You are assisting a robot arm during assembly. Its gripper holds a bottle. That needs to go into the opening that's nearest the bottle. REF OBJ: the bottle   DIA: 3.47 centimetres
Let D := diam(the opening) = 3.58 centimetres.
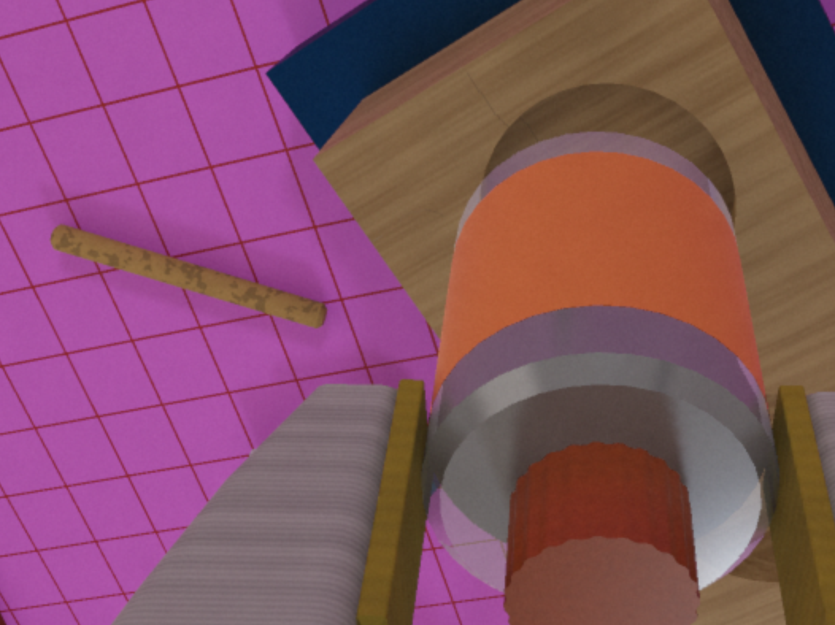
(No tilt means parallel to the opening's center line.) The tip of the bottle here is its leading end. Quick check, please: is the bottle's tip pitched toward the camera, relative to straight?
Yes

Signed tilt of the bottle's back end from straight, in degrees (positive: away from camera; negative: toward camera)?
+8.7°

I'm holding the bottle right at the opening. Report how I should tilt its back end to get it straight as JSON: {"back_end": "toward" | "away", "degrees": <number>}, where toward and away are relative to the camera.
{"back_end": "toward", "degrees": 8.7}

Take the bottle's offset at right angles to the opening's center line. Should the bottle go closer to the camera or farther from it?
Farther

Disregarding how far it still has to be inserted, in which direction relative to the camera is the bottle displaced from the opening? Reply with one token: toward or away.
toward

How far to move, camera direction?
2.2 mm away from the camera.

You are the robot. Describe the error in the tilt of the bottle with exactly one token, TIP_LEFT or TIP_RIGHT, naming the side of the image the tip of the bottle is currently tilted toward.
TIP_LEFT

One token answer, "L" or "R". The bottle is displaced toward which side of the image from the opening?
L

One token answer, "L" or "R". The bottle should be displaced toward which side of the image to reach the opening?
R

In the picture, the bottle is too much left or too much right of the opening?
Too much left
